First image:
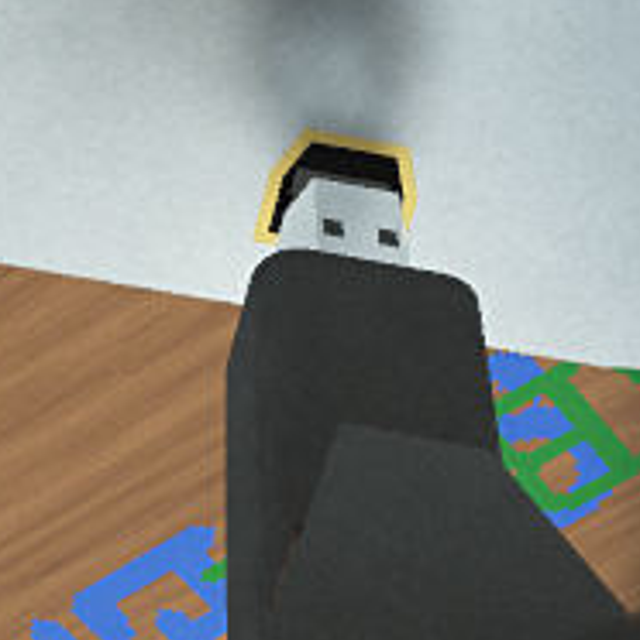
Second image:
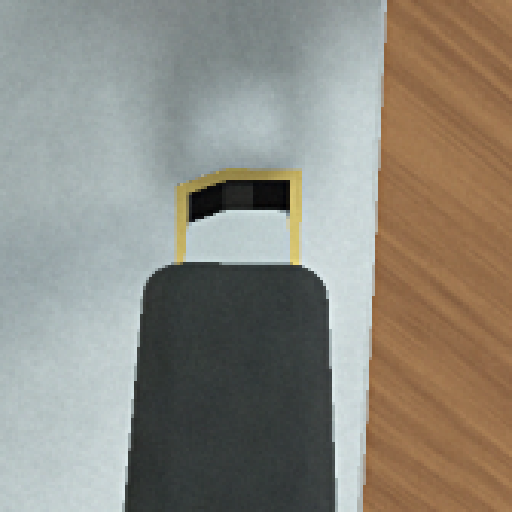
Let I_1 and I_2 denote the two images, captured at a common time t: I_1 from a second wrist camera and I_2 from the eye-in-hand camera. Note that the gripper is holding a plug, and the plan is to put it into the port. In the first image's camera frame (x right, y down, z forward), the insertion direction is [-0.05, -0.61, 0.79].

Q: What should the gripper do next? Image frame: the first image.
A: It's lined up and straight, so guide it straight in.
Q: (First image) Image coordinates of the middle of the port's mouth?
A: (341, 196)
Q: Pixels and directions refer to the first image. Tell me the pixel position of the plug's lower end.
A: (342, 230)
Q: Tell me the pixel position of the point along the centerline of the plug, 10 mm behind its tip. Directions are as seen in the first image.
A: (349, 319)
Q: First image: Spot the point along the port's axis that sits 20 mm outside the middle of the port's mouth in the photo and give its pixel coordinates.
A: (355, 377)
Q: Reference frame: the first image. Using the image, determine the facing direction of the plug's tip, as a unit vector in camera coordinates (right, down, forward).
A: [-0.05, -0.61, 0.79]
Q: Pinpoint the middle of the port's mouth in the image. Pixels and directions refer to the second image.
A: (238, 227)
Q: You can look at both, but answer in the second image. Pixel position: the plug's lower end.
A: (237, 256)
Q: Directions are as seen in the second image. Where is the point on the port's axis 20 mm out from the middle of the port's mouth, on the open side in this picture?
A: (234, 377)
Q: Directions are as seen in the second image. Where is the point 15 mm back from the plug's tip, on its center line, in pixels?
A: (234, 371)
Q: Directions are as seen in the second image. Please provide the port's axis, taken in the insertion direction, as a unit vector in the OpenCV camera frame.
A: [0.01, -0.57, 0.82]
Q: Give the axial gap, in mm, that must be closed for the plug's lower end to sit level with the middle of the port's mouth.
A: 4 mm
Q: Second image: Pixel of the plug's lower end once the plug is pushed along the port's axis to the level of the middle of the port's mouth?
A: (238, 228)
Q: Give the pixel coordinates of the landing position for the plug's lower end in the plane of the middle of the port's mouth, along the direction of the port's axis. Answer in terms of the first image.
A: (340, 196)
